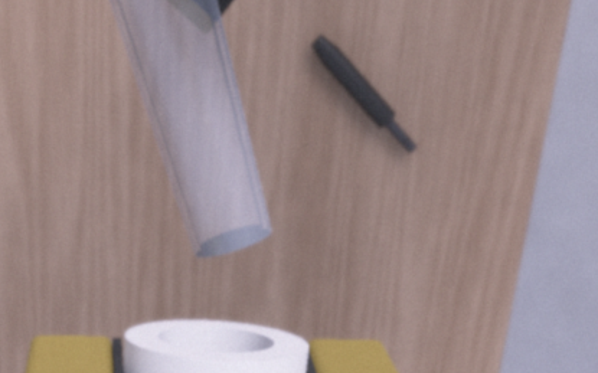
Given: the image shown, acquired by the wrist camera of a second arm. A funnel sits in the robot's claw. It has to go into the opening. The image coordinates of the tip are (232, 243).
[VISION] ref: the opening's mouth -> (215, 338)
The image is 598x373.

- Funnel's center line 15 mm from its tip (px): (196, 114)
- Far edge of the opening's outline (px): (217, 327)
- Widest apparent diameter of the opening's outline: 117 px
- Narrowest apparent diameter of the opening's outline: 25 px
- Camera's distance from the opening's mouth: 8.9 cm
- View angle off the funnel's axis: 78.8°
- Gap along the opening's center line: 9.2 mm
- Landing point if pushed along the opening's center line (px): (226, 320)

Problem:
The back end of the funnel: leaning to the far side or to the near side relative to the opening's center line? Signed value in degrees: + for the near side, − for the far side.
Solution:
+6.2

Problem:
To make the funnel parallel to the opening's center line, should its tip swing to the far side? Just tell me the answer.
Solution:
No

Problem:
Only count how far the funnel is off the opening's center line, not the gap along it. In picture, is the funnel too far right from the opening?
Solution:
Yes

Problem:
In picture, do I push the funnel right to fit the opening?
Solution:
No

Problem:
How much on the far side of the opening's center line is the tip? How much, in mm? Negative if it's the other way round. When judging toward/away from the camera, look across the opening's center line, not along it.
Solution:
+10.9

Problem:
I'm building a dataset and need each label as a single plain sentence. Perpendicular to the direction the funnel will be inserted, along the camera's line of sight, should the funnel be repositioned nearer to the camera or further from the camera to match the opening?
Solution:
It should be repositioned nearer to the camera.

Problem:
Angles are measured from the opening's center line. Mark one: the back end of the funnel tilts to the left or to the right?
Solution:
left

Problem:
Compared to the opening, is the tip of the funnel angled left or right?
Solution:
Right.
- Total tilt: 21.4°
